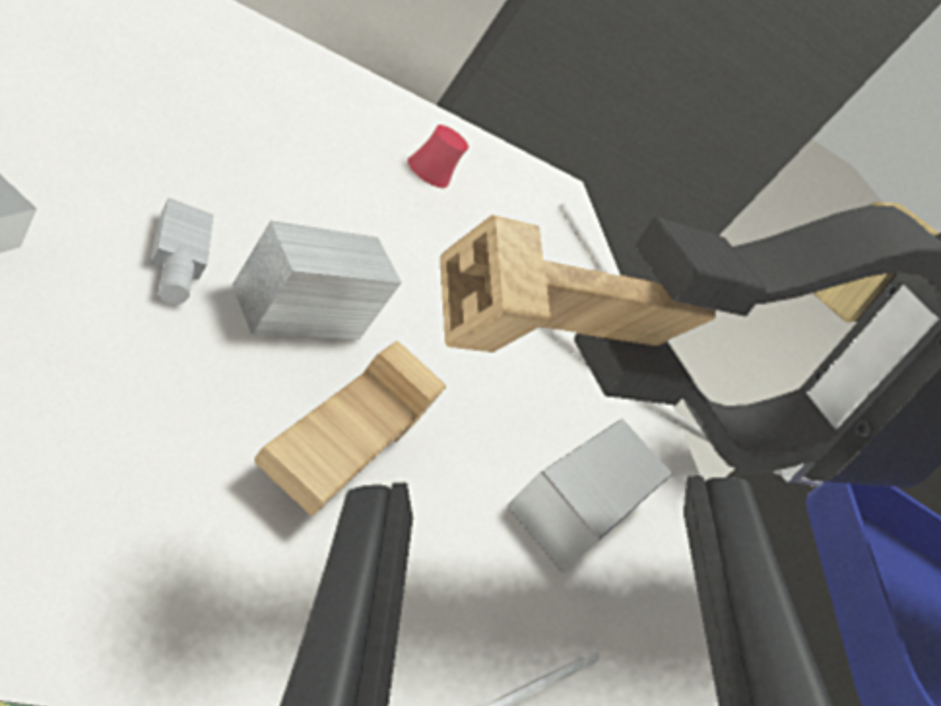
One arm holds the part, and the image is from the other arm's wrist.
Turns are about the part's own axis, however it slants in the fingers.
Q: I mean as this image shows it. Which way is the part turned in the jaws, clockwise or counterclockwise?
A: clockwise
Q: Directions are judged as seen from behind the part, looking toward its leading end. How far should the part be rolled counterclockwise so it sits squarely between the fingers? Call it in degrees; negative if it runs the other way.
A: -29
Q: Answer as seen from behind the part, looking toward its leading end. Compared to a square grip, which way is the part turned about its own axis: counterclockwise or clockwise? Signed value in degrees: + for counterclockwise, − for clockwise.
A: 29
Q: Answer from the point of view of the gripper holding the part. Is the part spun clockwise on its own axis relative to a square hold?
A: no
